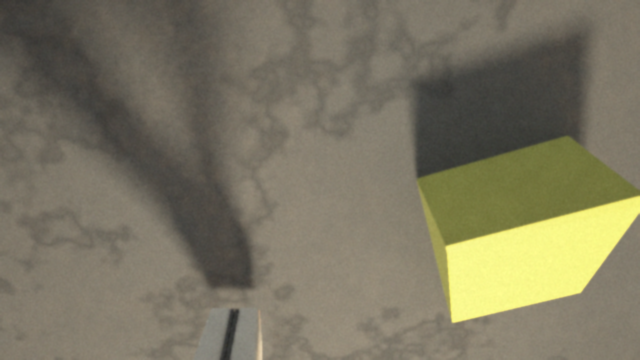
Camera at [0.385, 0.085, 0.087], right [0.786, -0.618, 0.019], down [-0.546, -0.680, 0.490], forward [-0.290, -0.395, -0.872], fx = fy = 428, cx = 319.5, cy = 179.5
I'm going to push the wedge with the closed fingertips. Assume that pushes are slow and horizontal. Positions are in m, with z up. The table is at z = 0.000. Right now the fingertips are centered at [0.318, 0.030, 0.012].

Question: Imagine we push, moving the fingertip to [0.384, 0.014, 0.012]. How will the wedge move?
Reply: It slides, and turns clockwise by about 25° (seen from above).

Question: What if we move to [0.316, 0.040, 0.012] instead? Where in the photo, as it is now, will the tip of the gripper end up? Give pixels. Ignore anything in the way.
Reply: [202, 308]

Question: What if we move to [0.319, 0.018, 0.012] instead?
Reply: [273, 353]
